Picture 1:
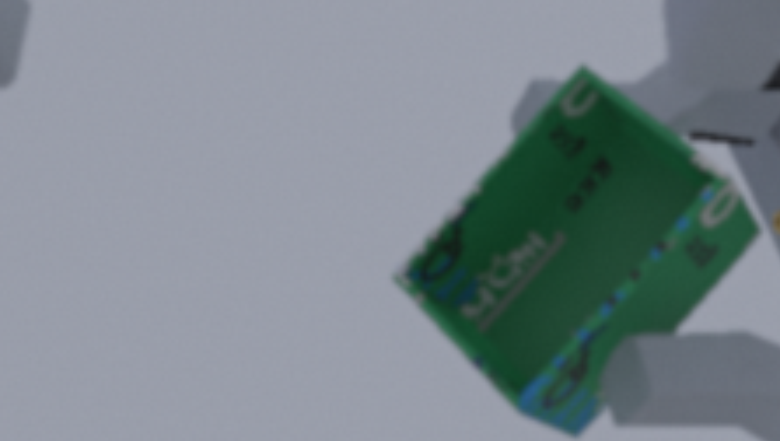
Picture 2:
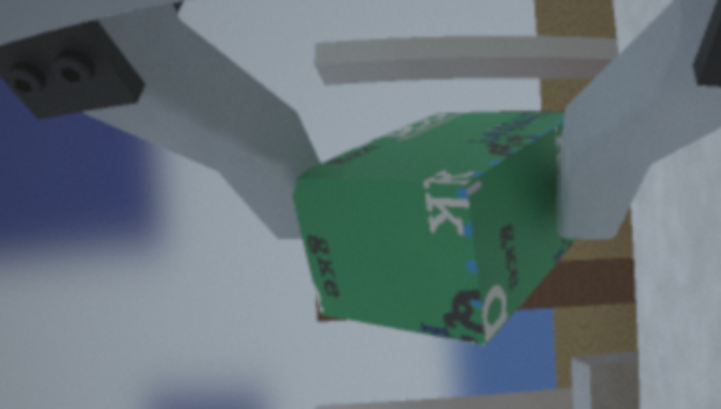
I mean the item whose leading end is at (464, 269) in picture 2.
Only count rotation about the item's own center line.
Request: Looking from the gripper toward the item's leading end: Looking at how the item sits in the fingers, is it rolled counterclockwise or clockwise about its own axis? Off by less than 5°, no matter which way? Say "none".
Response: clockwise
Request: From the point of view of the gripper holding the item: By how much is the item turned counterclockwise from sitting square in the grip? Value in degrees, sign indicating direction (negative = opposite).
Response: -24.1
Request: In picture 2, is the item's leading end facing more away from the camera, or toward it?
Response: away
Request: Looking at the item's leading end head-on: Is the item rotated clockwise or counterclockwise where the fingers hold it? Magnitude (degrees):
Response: 24.1° counterclockwise
